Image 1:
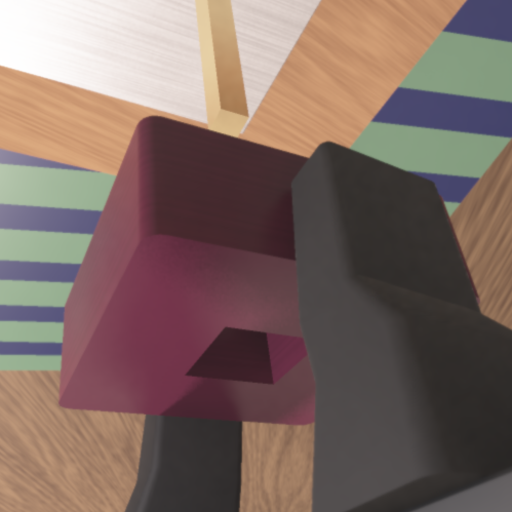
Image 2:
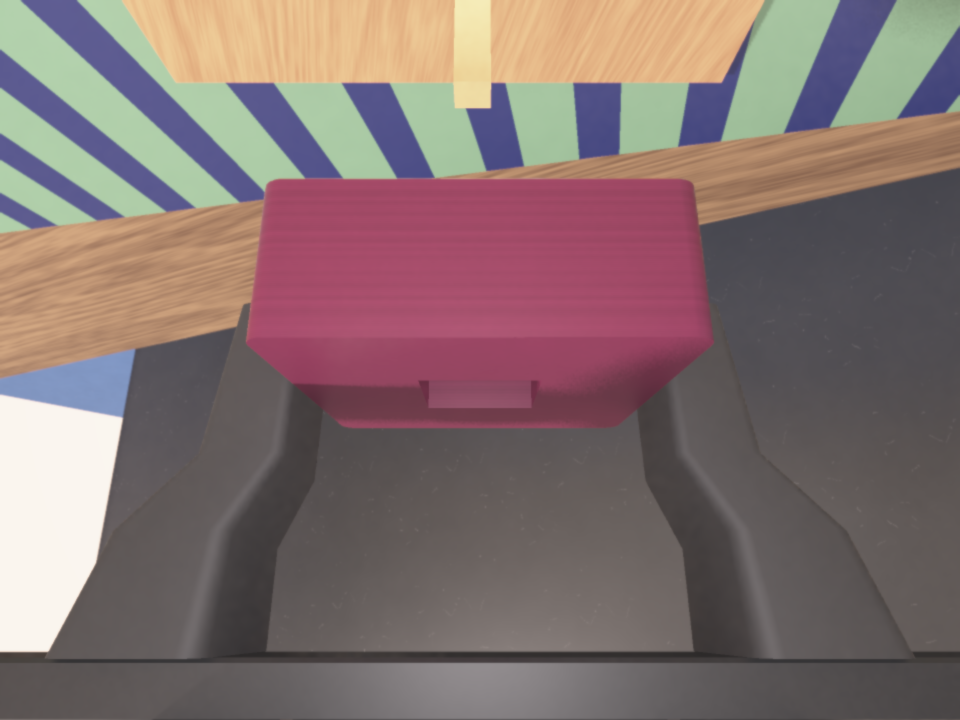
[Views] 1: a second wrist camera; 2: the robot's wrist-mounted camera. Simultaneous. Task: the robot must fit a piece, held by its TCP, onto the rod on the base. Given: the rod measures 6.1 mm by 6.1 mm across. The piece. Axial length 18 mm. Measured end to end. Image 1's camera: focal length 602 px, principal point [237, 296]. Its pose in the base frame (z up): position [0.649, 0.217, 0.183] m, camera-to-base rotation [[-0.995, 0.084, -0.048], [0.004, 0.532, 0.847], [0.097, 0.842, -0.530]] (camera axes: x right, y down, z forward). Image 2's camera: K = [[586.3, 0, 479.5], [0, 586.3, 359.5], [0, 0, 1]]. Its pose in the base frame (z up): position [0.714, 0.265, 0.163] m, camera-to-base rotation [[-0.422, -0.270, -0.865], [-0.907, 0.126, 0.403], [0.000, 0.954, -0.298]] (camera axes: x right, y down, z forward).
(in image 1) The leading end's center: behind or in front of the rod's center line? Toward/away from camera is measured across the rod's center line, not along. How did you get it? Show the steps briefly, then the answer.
Image 1: leading end at [239, 257], rod at [228, 124]
Image 2: leading end at [479, 273], rod at [472, 94]
Let g be the gap along the axis, d the offset away from image 1's camera, and s the offset to the right in image 1
s ≈ -1.1 mm
In image 1 it looks 21.1 mm out along the axis: 0.67 g + 0.74 d = 21.1
In image 2 it looks 1.2 mm across the axis (right is positive): -0.86 d + 0.5 s = 1.2
Solving: g = 33.7 mm, d = -2.0 mm
Answer: In front
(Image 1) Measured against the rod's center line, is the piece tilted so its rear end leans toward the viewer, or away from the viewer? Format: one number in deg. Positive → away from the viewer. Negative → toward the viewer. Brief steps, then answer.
Leading end at [239, 257]
10 mm back along its center line: [245, 309]
If it were straight, that would be at [245, 309]
The difference has a component of 0.0 px toward the viewer
At about 3.28 px/mm, that's 0.0 / 3.28 = 0.0 mm
Its rear end leans asin(0.0 / 10) = 0° that way
Answer: 0
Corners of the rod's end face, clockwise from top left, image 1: [220, 108], [249, 117], [236, 139], [208, 131]
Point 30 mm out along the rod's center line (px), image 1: [244, 246]
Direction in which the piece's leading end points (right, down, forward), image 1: [-0.10, -0.84, 0.53]
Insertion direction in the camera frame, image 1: [-0.10, -0.84, 0.53]
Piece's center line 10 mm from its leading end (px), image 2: [479, 337]
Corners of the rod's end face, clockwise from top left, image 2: [453, 81], [490, 81], [490, 107], [455, 107]
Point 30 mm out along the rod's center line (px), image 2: [471, 256]
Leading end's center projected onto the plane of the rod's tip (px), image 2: [479, 86]
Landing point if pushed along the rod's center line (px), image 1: [222, 117]
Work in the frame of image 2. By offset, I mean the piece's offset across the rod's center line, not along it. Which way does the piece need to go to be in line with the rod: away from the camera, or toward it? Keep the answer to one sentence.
It needs to go away from the camera.
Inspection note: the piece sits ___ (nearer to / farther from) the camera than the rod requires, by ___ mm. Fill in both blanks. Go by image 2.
Nearer to, 2.0 mm
